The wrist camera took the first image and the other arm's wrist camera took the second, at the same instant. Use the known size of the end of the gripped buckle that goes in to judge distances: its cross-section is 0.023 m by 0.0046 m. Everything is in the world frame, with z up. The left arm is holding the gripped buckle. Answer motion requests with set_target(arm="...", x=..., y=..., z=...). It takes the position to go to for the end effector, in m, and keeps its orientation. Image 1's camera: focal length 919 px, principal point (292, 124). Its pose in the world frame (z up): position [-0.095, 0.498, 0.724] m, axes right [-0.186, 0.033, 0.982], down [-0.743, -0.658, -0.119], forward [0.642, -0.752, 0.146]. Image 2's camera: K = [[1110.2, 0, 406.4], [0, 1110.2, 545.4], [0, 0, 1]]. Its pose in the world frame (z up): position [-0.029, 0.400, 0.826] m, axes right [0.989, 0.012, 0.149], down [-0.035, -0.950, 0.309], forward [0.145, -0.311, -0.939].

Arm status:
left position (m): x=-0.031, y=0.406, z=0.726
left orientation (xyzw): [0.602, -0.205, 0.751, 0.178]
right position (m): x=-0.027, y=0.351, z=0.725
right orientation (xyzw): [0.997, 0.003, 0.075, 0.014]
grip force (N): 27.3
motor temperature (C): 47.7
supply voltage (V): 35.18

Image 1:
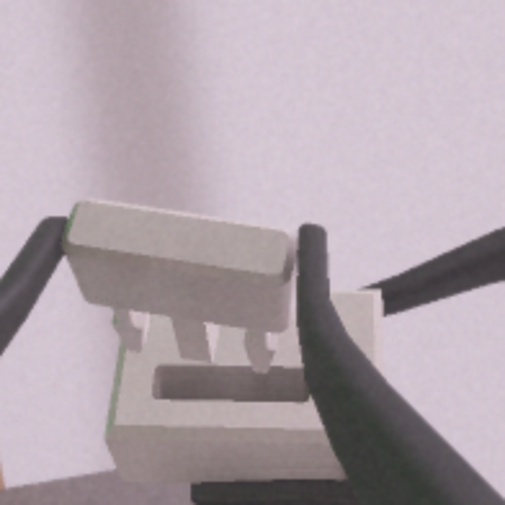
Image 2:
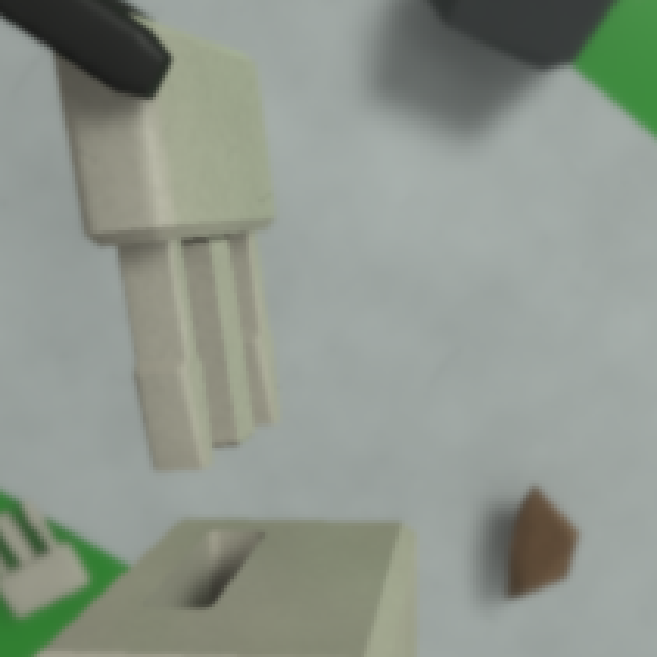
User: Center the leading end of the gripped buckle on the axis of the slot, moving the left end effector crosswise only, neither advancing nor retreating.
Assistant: set_target(arm="left", x=-0.033, y=0.406, z=0.730)
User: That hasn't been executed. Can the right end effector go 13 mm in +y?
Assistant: set_target(arm="right", x=-0.027, y=0.364, z=0.725)
